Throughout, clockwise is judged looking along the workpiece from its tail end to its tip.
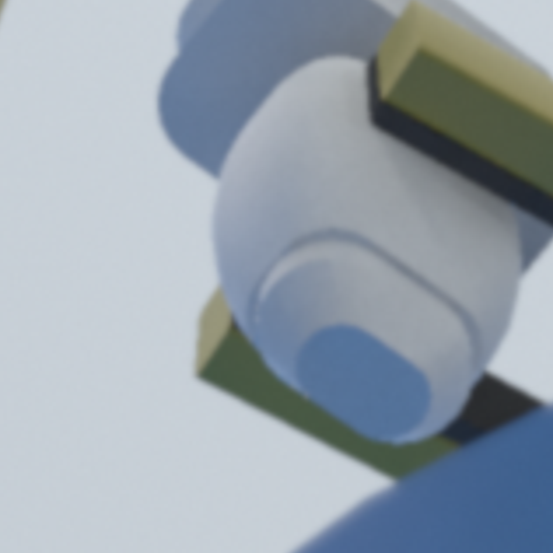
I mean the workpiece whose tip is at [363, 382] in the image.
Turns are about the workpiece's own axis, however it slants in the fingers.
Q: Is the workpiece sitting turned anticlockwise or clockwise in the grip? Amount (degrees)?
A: 5° anticlockwise
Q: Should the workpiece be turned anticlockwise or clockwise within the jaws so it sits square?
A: clockwise
